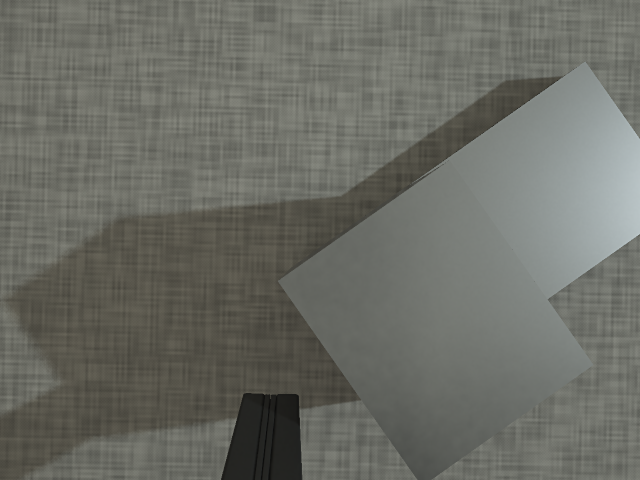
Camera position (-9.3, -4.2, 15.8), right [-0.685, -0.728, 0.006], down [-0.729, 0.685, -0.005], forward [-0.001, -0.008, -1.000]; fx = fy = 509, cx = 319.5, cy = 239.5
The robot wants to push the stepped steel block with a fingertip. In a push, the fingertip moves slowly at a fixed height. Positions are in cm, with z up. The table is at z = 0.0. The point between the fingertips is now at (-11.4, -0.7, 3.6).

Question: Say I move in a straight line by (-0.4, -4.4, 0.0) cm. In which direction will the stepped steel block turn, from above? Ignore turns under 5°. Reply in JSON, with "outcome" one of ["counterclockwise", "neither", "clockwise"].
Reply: {"outcome": "neither"}

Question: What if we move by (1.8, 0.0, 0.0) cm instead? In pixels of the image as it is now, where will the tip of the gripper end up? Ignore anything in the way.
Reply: (221, 357)

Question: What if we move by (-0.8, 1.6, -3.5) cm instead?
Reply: (260, 428)

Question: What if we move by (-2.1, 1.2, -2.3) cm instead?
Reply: (298, 466)

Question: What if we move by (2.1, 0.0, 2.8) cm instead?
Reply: (179, 376)

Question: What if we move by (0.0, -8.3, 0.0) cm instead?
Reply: (524, 171)

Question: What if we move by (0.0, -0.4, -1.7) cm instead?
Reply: (287, 381)
